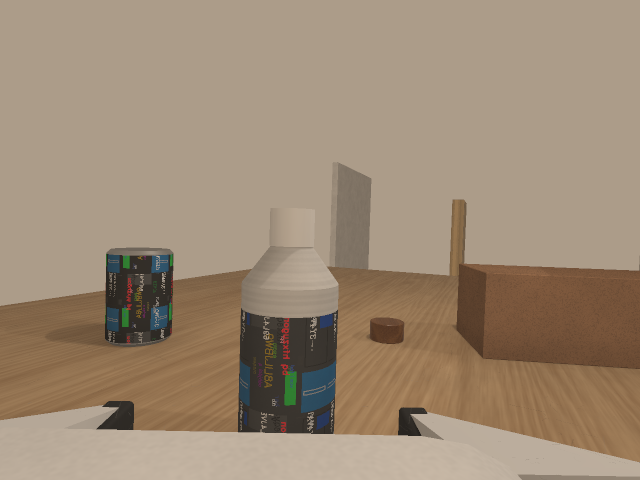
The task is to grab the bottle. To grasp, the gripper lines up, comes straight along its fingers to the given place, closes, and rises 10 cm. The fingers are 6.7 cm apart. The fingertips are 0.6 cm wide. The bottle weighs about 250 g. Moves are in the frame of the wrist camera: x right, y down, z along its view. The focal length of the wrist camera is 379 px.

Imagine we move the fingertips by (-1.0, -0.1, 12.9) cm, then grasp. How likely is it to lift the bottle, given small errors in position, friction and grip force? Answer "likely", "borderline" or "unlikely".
borderline

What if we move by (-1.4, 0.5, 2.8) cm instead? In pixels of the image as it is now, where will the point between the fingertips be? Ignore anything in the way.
(235, 397)

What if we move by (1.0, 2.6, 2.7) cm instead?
(309, 462)

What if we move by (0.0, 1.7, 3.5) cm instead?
(281, 421)

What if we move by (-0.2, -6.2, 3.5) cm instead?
(276, 194)

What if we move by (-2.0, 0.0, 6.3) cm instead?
(240, 349)

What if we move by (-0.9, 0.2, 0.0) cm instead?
(232, 428)

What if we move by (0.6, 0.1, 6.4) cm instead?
(302, 352)
